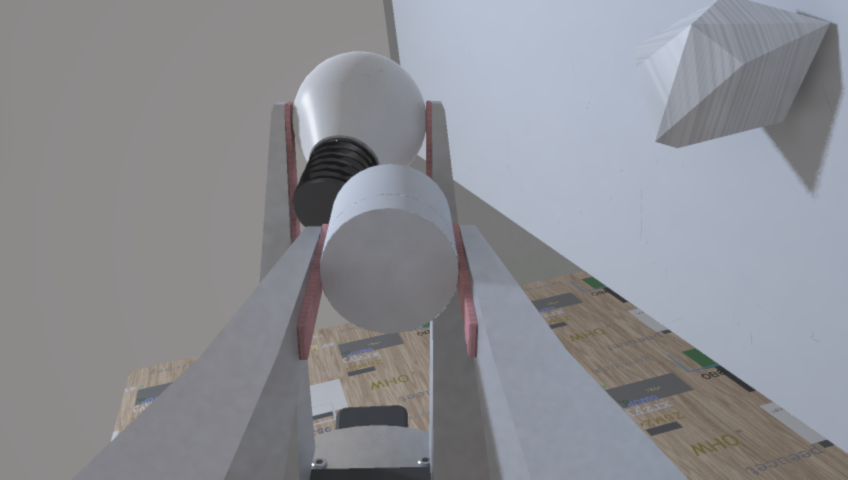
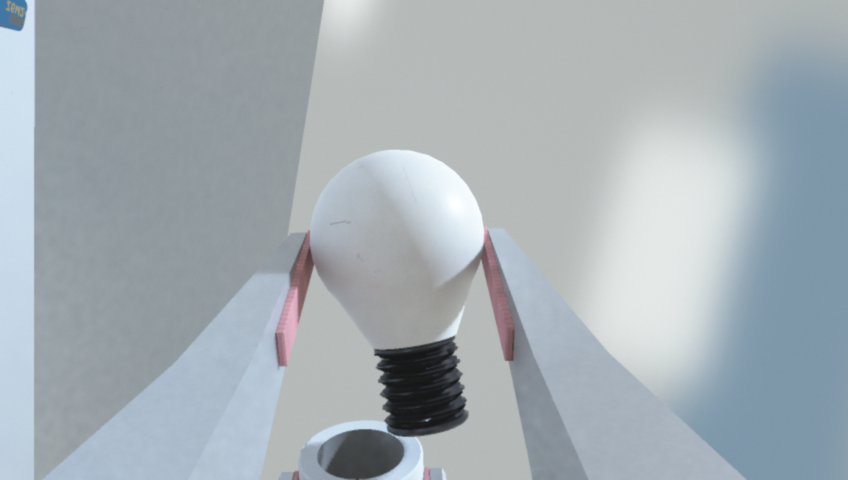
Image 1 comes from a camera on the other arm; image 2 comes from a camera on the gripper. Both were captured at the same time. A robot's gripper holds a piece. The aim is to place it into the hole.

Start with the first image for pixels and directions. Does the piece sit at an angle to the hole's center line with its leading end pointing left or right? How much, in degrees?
Left, 5°

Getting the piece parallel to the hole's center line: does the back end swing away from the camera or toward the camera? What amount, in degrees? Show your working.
Leading end at [329, 210]
50 mm back along its center line: [368, 95]
If it were straight, that would be at [345, 145]
The difference has a component of 55.4 px toward the camera
At about 3.57 px/mm, that's 55.4 / 3.57 = 15.5 mm
Its back end leans asin(15.5 / 50) = 18° that way, so its leading end points away from the camera
Final answer: Away, 18°

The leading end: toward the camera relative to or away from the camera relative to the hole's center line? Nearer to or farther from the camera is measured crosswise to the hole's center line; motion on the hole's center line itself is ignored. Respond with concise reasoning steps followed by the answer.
The first image: leading end at [329, 210], hole at [391, 220]
The second image: leading end at [428, 424], hole at [360, 452]
Let g be the gap along the axis, d the offset away from the first image's camera, and s the offset to the right in the first image
s ≈ -13.3 mm
In the first image it looks 1.6 mm out along the axis: 0.38 g - 0.92 d - 0.11 s = 1.6
In the second image it looks 4.4 mm out along the axis: 0.83 g - 0.55 d - 0.04 s = 4.4
Solving: g = 6.3 mm, d = 2.4 mm
Final answer: Away
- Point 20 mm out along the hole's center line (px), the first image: [392, 188]
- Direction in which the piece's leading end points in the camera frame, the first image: [-0.11, 0.65, -0.75]
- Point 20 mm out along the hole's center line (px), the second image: [356, 362]
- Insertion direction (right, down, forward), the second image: [0.01, 0.95, 0.30]
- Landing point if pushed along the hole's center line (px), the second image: [428, 451]
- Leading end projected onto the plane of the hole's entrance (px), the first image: [326, 221]

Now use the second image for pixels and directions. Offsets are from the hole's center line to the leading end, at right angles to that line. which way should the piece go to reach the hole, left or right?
left
